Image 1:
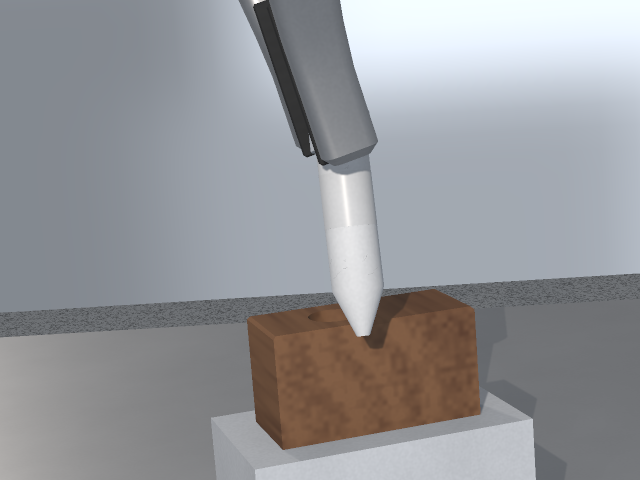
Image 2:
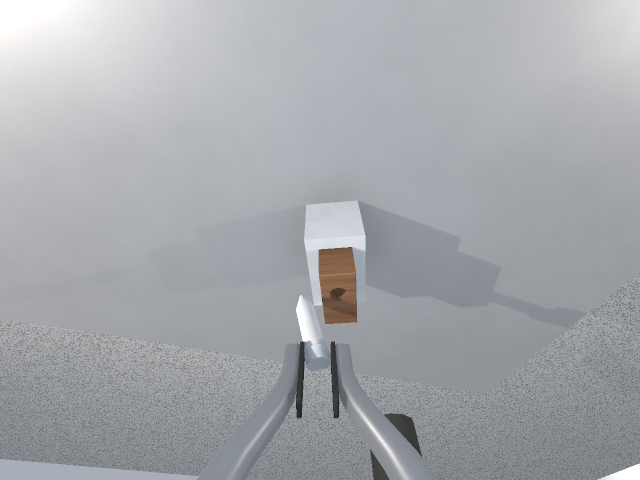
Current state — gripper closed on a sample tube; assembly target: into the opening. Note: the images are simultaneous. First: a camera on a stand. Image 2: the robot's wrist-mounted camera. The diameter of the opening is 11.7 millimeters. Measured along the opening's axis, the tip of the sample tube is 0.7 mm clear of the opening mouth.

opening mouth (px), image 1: (333, 315)
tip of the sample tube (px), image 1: (363, 335)
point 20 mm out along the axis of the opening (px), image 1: (326, 229)
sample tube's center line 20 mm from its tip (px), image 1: (352, 241)
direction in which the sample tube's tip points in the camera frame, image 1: [0.11, 0.99, -0.05]
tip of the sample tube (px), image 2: (301, 296)
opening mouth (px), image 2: (338, 294)
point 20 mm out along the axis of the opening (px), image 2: (340, 319)
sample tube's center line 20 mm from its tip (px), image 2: (308, 321)
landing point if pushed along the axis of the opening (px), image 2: (301, 295)
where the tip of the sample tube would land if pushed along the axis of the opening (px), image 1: (363, 338)

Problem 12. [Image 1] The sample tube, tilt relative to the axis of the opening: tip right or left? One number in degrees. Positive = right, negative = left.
2

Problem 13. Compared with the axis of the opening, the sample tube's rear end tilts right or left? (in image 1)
left

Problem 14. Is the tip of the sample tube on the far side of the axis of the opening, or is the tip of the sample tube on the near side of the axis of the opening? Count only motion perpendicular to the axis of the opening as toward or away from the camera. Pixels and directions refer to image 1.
near side

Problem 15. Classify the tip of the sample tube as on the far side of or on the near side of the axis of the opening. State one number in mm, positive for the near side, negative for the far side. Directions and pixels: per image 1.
22.8

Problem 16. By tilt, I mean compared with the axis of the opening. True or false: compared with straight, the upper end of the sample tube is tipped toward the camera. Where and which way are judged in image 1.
False

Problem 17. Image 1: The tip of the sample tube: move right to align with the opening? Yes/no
no

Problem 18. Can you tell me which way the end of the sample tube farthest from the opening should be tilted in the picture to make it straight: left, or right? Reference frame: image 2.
Left
